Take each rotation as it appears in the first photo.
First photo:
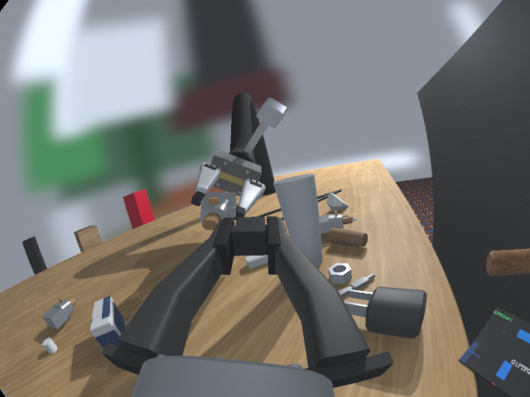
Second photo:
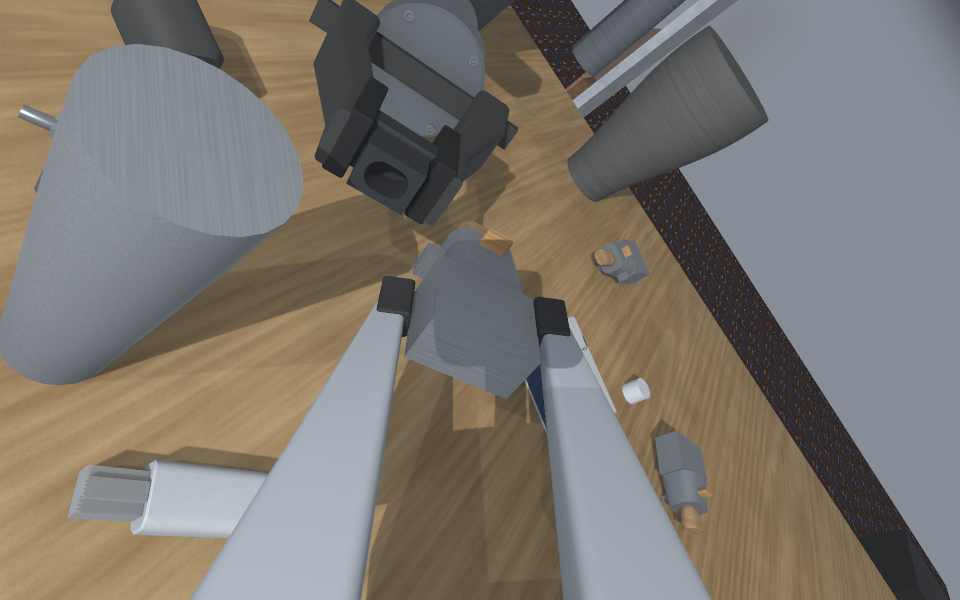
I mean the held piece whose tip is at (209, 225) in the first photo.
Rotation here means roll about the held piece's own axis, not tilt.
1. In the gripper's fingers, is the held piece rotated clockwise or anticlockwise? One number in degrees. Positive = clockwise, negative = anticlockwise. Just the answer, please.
-21
